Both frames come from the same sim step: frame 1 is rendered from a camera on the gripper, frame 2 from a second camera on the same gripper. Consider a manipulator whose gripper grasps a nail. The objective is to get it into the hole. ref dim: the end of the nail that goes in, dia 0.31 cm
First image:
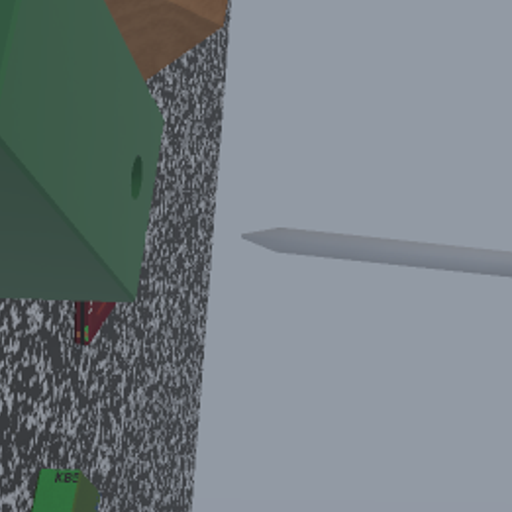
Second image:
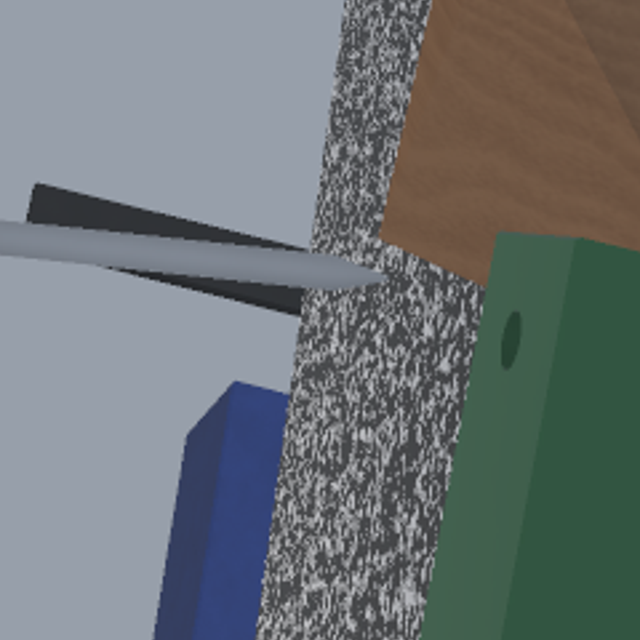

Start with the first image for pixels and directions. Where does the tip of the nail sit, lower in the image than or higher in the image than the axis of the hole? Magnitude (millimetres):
lower, 7 mm

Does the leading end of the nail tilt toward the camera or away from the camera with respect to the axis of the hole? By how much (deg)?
away, 9°

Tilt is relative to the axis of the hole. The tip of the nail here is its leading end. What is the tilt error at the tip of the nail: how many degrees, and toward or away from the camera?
9° away from the camera

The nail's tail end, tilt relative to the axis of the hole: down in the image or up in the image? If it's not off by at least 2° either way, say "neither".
down

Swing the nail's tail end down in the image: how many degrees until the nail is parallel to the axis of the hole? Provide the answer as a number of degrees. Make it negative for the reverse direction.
-3

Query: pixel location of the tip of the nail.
x=241, y=235

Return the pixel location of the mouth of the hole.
x=136, y=177

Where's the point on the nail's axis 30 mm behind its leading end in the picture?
x=483, y=261

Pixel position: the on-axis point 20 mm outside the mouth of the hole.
x=305, y=185

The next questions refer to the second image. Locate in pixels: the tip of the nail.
x=386, y=278

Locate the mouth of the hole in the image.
x=510, y=340

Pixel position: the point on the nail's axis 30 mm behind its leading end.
x=45, y=242

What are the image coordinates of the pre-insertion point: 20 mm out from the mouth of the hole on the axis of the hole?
x=286, y=283

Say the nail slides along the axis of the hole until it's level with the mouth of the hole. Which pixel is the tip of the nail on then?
x=536, y=315

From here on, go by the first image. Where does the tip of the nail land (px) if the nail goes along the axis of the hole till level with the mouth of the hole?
x=133, y=231
